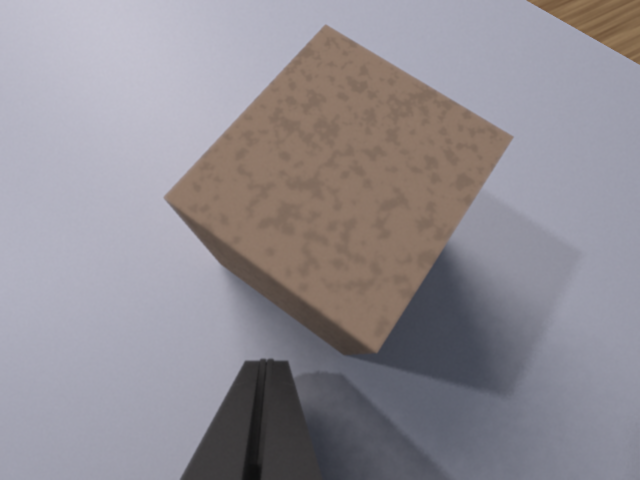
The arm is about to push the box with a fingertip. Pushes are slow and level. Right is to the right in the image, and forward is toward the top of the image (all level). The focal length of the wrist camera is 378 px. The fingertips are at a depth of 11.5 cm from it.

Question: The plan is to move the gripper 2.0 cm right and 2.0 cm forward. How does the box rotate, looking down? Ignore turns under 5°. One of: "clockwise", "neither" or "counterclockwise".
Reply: counterclockwise
